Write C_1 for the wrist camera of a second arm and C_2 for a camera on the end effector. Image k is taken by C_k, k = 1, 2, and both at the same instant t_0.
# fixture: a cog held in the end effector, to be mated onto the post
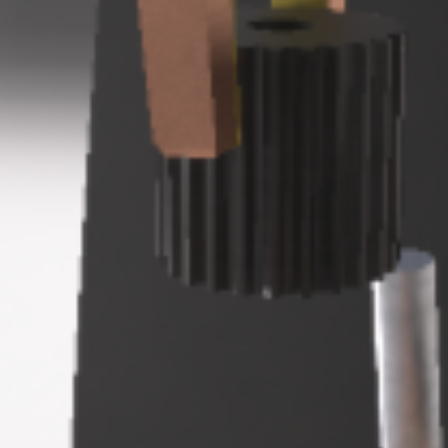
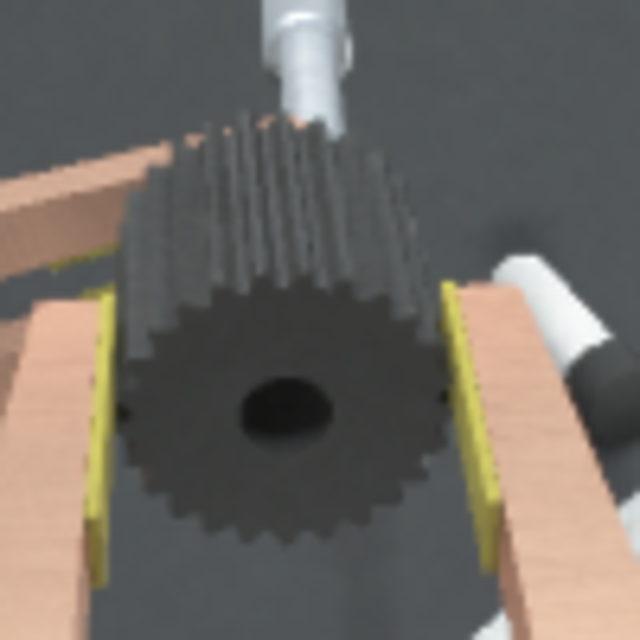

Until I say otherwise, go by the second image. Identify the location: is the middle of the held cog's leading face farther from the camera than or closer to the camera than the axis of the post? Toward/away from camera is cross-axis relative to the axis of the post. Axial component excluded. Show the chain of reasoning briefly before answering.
The second image: leading end at (267, 243), post at (334, 350)
The first image: leading end at (278, 255), post at (403, 260)
Let g be the gap along the axis, d the offset away from the second image's camera, and s the offset to the right in the second image
s ≈ -4.7 mm
In the second image it looks -8.7 mm out along the axis: 0.51 g + 0.86 d + 0.02 s = -8.7
In the first image it looks 1.0 mm out along the axis: 0.94 g - 0.09 d + 0.34 s = 1.0
Solving: g = 1.7 mm, d = -11.0 mm
Answer: closer
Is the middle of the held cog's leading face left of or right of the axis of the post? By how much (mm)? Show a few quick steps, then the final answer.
Leading end at (267, 243), post at (334, 350)
Gap along the axis ≈ 1.8 mm
Pushed straight on, it lands at (266, 232)
Its miss has a component of 59.8 px left
Scale that way ≈ 12.75 px/mm
Offset = 59.8 / 12.75 = 4.7 mm
Answer: 4.7 mm left
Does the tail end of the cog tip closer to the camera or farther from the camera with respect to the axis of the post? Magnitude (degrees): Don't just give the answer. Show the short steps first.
Leading end at (267, 243)
20 mm back along its center line: (283, 394)
If it were straight, that would be at (271, 377)
The difference has a component of 18.6 px farther from the camera
At about 12.44 px/mm, that's 18.6 / 12.44 = 1.5 mm
Its tail end leans asin(1.5 / 20) = 4° that way, so its leading end points closer to the camera
Answer: 4° farther
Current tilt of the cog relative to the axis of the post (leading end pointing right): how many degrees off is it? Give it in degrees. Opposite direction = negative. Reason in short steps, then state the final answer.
Leading end at (267, 243)
20 mm back along its center line: (283, 394)
If it were straight, that would be at (271, 377)
The difference has a component of 10.5 px right
At about 14.66 px/mm, that's 10.5 / 14.66 = 0.7 mm
Its tail end leans asin(0.7 / 20) = 2° that way, so its leading end points left
Answer: -2
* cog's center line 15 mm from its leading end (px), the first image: (279, 103)
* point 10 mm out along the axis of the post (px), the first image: (398, 162)
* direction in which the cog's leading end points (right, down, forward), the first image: [-0.02, 0.95, 0.30]
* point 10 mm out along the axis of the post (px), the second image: (339, 416)
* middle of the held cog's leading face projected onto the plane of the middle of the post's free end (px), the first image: (279, 273)
